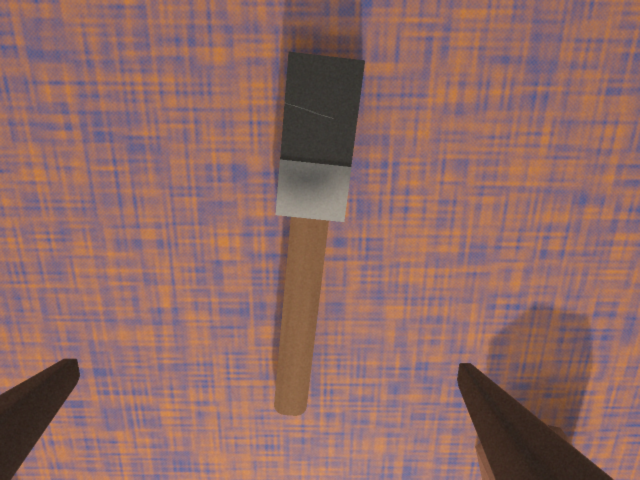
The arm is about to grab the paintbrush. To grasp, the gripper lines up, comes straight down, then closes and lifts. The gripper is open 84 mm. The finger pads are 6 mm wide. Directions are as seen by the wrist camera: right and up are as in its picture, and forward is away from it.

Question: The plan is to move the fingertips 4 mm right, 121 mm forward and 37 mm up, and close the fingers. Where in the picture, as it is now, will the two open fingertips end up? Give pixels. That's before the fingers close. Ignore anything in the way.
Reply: (221, 222) and (390, 225)

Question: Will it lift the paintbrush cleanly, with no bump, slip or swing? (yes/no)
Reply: yes
